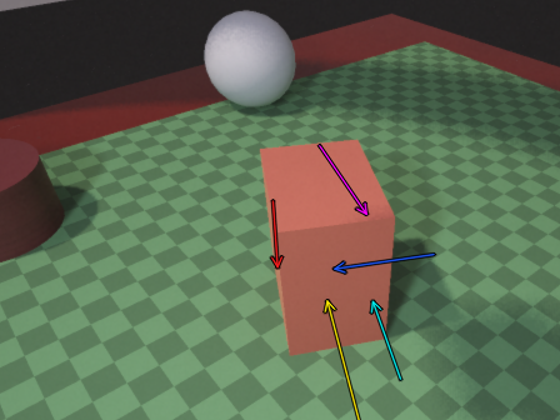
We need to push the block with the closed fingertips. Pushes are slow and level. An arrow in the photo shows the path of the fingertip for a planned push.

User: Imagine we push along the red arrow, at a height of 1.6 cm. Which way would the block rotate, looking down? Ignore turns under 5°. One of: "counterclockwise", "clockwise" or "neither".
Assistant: counterclockwise
